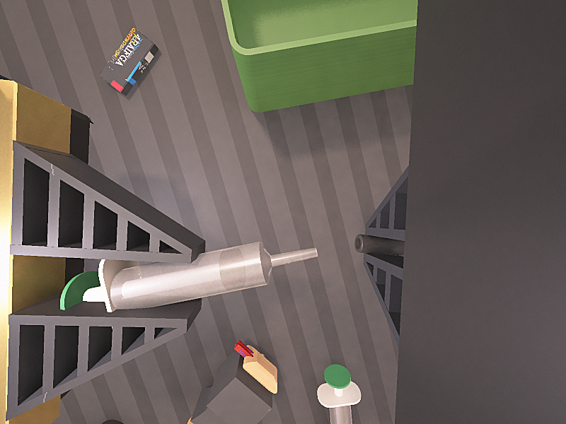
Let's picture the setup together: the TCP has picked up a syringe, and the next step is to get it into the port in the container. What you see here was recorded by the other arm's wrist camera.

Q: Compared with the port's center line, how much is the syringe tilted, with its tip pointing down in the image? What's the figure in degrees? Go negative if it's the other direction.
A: -15

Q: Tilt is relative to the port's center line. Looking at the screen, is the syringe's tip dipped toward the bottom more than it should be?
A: No

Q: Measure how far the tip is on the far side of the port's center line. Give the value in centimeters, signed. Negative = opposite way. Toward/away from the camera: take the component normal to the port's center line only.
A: -0.75

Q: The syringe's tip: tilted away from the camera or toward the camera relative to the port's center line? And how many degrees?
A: Toward, 7 degrees

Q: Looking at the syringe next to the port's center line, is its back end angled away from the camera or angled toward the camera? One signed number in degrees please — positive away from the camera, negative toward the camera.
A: 7

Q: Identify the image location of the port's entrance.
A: (357, 243)

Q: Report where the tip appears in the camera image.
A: (316, 252)

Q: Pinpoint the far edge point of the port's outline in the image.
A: (355, 243)

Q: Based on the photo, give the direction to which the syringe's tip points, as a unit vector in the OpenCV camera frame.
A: [0.98, -0.20, -0.01]

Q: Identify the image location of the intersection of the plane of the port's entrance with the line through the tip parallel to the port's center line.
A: (366, 255)

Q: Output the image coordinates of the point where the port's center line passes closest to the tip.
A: (312, 240)

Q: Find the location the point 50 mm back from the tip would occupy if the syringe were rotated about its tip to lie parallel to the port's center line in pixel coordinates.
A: (185, 243)
